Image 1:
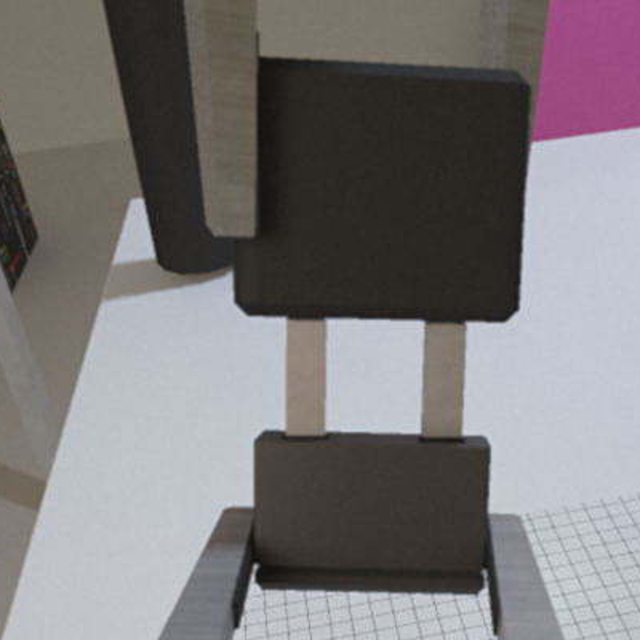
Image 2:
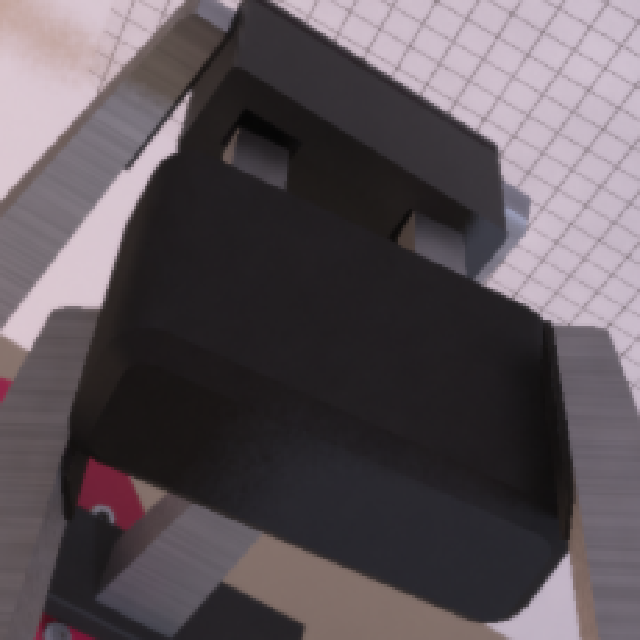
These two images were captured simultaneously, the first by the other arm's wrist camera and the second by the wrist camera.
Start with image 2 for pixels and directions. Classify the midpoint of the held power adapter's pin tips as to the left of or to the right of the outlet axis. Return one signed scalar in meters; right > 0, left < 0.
0.0001
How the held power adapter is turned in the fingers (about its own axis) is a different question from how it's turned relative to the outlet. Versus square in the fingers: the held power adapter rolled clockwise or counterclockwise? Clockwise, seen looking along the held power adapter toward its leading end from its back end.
Clockwise
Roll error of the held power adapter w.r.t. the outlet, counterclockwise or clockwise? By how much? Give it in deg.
6 degrees counterclockwise
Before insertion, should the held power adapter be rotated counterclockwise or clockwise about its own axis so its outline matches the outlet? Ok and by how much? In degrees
6 degrees clockwise
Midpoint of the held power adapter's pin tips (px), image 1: (373, 437)
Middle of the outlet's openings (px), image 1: (373, 438)
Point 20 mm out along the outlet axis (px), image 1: (376, 312)
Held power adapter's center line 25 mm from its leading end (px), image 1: (377, 279)
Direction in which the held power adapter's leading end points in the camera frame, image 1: [-0.03, 0.98, 0.20]
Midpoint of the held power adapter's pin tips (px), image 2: (344, 193)
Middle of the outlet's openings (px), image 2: (343, 193)
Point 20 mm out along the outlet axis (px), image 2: (337, 282)
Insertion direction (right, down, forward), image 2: [0.02, -0.49, 0.87]
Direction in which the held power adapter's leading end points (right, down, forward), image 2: [0.02, -0.49, 0.87]
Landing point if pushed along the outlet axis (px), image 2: (344, 192)
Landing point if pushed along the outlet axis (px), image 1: (373, 438)
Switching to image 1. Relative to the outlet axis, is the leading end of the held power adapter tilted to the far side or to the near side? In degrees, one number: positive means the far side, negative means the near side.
0
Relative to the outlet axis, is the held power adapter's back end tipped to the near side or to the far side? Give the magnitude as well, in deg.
0 degrees
